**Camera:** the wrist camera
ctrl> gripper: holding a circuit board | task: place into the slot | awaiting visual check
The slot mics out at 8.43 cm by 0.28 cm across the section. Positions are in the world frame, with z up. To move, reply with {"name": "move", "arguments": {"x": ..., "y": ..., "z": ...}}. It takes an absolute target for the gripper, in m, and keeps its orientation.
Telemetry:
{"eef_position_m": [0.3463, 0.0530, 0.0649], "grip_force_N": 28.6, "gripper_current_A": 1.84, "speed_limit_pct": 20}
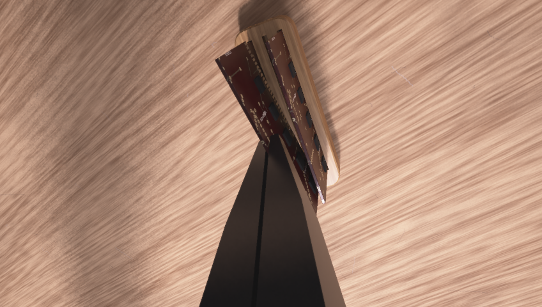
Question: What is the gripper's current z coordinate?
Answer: 0.0649

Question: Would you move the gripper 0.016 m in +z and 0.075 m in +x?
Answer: {"name": "move", "arguments": {"x": 0.4213, "y": 0.0530, "z": 0.0809}}
